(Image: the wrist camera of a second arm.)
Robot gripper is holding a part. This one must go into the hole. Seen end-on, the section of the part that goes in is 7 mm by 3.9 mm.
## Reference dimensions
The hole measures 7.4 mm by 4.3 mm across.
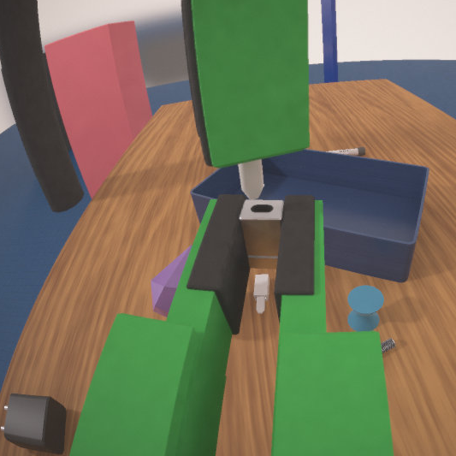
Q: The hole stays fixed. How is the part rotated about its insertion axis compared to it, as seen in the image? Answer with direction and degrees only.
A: counterclockwise 25 degrees

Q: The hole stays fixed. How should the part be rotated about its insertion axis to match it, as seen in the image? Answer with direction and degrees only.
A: clockwise 25 degrees

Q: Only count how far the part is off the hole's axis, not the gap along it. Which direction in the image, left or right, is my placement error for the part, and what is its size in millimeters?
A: Left, 2 mm
